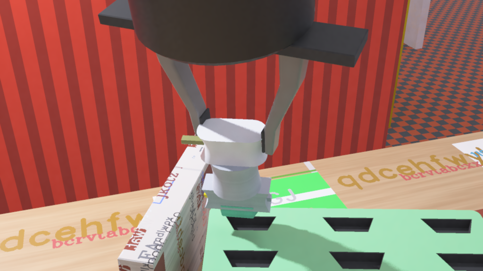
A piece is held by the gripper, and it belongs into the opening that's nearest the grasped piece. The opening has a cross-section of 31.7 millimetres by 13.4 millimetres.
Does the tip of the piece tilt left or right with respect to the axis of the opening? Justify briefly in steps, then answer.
Tip at (239, 209)
50 mm back along its center line: (233, 150)
If it were straight, that would be at (239, 140)
The difference has a component of 5.3 px left
At about 1.75 px/mm, that's 5.3 / 1.75 = 3.0 mm
Its rear end leans asin(3.0 / 50) = 3° that way, so its tip points right
Final answer: right
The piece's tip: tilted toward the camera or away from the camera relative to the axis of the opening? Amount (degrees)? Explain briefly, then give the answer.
If it were straight, the piece would be seen about 53° from end-on
It's seen about 41° from end-on
Its rear end leans 53 - 41 = 12° toward the camera, so its tip points away from the camera
Final answer: away, 12°
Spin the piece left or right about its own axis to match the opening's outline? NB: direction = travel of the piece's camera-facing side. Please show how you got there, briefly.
Across its tip, its midline runs from (216, 207) to (262, 211)
Matched to the opening, that would run from (216, 210) to (262, 208)
So it's rolled about 8° left
Final answer: right
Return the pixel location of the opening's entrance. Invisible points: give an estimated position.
(250, 223)
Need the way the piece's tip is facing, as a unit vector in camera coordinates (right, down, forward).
[0.07, 0.76, 0.65]
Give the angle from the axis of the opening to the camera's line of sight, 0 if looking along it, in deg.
51°
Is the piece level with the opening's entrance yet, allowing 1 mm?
no
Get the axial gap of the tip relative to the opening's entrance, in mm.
10.4 mm
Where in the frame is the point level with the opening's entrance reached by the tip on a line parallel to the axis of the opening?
(239, 222)
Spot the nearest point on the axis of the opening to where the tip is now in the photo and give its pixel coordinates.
(250, 210)
